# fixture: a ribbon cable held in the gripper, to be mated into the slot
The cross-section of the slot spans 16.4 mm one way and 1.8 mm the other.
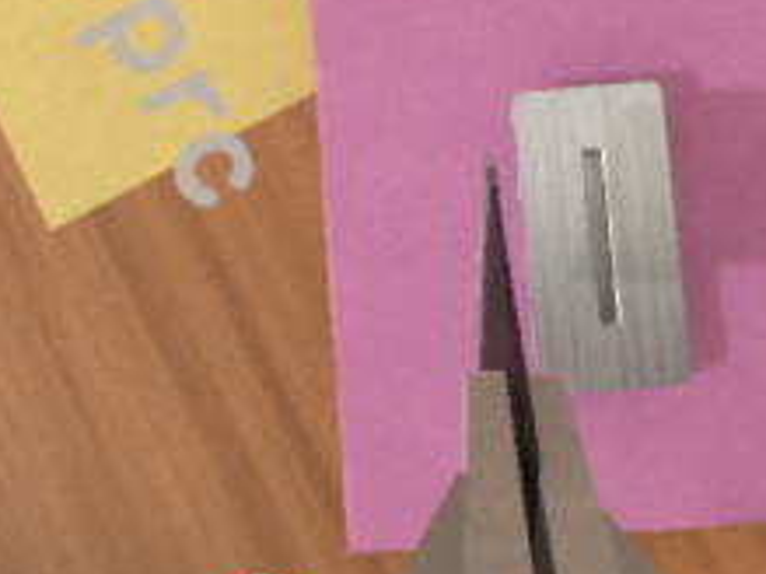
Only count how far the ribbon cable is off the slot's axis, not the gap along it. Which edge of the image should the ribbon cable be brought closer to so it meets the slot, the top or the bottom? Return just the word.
top

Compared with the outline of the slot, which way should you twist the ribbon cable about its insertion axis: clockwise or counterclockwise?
Twist it counterclockwise.

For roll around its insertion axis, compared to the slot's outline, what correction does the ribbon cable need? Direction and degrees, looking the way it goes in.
Counterclockwise 7°

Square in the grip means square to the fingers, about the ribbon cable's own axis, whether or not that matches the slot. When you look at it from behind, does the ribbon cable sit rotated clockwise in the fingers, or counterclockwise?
clockwise

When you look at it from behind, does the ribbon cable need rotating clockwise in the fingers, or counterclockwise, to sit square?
counterclockwise

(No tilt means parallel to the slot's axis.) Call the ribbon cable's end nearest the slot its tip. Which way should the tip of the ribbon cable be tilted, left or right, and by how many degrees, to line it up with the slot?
Right, 2 degrees

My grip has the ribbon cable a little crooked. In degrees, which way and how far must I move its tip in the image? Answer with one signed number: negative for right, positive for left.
-2°

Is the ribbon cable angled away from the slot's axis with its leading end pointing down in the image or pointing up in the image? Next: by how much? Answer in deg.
Up, 21 degrees
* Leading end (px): (484, 239)
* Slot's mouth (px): (600, 236)
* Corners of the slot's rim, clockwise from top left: (583, 152), (601, 150), (618, 322), (599, 324)
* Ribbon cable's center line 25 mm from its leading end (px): (498, 360)
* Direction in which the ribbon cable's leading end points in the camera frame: [0.00, -0.24, 0.97]
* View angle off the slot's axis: 5 degrees
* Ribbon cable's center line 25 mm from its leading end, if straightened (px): (482, 227)
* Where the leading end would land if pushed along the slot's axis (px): (484, 244)
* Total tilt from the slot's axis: 21 degrees
